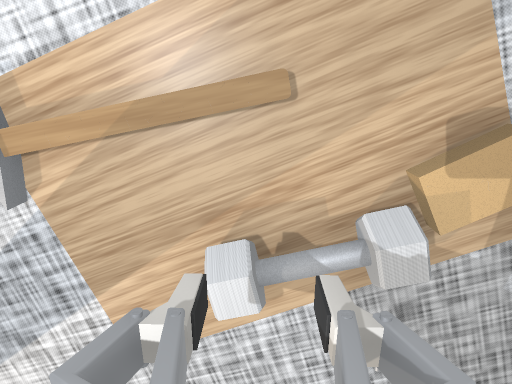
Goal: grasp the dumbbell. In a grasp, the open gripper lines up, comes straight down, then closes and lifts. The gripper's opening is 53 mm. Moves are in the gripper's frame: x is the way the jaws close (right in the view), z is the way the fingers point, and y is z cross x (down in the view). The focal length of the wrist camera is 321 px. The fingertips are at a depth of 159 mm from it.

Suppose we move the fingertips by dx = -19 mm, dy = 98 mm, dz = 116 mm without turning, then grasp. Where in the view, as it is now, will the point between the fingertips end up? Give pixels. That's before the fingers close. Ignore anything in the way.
(239, 306)

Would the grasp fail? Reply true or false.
true

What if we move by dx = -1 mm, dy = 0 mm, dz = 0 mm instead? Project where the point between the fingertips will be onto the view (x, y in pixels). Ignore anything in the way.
(259, 291)

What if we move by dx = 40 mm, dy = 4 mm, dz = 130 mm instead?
(306, 207)

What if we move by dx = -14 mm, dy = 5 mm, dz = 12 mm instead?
(234, 285)

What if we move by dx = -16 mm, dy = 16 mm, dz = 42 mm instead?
(235, 271)

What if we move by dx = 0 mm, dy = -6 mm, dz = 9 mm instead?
(260, 270)

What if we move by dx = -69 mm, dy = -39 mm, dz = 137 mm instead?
(182, 156)

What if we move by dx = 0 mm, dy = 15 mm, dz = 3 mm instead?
(260, 313)
